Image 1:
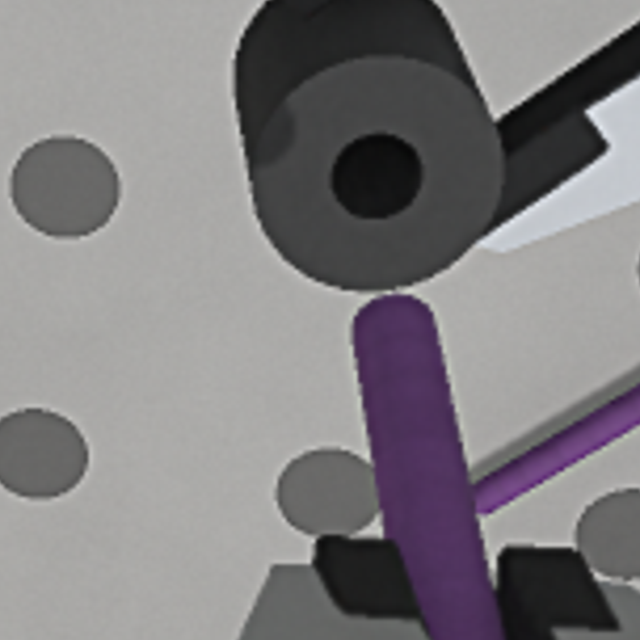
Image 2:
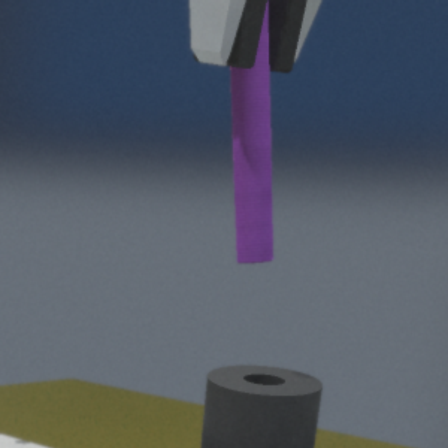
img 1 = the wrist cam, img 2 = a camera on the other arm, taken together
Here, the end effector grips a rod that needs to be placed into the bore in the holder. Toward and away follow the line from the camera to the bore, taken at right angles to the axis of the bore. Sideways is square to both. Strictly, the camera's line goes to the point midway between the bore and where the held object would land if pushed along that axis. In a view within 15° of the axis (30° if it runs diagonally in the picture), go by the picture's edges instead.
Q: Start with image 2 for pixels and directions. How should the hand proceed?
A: Swing the rod's tail end 8° right and 4° closer to the camera, pivoting on its tip. Move the rod 3.2 mm right and 2.3 mm closer to the camera. Then slide it straight in.
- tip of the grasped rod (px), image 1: (393, 327)
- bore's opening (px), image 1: (376, 176)
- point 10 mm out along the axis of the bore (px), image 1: (392, 228)
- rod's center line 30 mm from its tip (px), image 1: (448, 617)
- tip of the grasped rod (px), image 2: (255, 262)
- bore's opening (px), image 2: (264, 379)
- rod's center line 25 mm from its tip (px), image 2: (250, 84)
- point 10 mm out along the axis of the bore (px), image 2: (271, 314)
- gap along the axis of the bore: 17.3 mm
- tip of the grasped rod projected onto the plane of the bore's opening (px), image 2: (243, 373)
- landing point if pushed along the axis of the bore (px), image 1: (365, 230)
